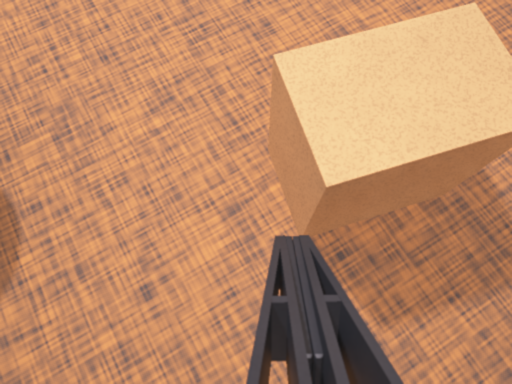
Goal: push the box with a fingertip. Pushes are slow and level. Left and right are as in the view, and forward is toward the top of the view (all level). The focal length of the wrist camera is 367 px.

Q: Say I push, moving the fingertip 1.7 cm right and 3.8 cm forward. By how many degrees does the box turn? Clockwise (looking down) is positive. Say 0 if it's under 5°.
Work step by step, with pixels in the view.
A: The push goes from [291, 252] to [339, 136].
In the view, it goes mostly up.
The center of mass is at [374, 138]. Projected to the push's height, it's at [385, 122].
The push's line passes left of the center of mass.
Pushing up, left of the center of mass, turns it clockwise.
Answer: 24
